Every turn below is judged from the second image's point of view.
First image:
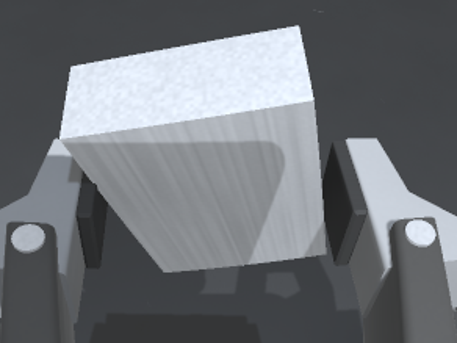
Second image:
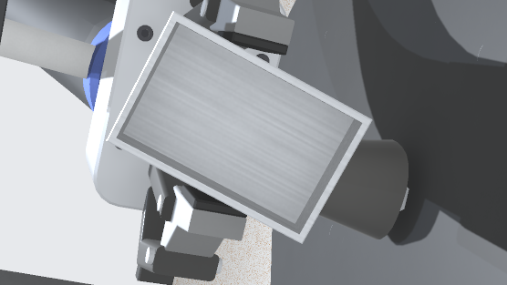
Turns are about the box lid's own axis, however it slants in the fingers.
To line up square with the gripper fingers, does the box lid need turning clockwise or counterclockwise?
counterclockwise

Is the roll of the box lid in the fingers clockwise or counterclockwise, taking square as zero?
clockwise
